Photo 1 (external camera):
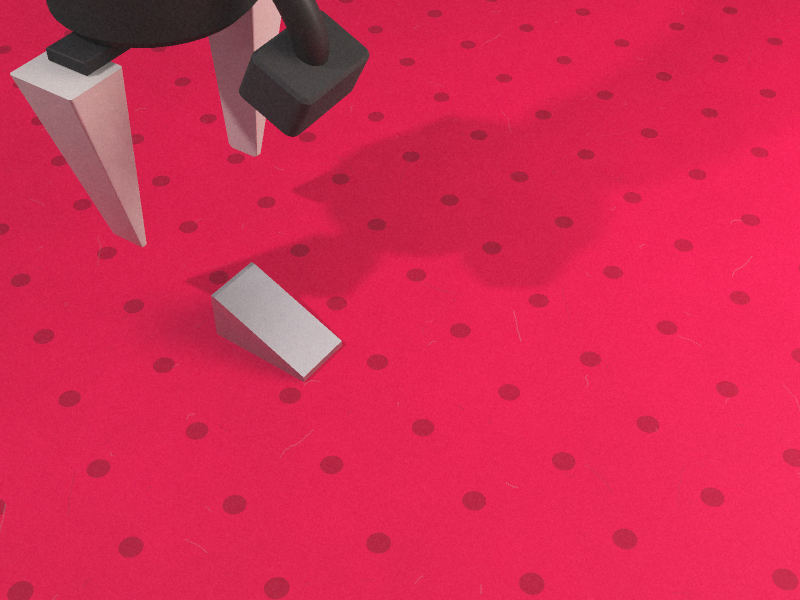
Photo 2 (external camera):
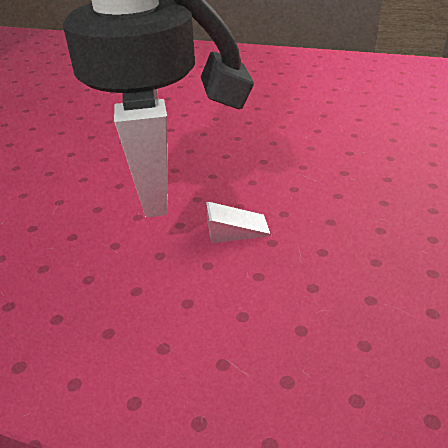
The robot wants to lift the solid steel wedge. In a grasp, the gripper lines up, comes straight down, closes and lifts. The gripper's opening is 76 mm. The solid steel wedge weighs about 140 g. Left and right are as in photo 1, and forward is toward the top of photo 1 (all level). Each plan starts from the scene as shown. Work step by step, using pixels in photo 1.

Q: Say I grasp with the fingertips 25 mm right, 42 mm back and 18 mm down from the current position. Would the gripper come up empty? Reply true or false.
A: Open fingertips: [183, 337] and [293, 238]
Their height above the table: 19 mm
Way in: clear.
The fingers overlap it by 4 mm from their tips.
Width at the pads: 26 mm
Once gripped, the pads press on it head-on.
Weight: about 140 g
Center of mass: [266, 320], 14 mm horizontally from the middle of where it's gripped
The pads can hold that.
Answer: false

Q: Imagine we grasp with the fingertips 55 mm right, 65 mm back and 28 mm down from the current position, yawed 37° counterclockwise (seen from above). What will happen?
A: Open fingertips: [306, 279] and [306, 405]
Their height above the table: 9 mm
Way in: clear.
The fingers overlap it by 7 mm from their tips.
They meet a corner or a slope.
That's too steep for friction to hold.
Answer: It slips out of the fingers as they lift.
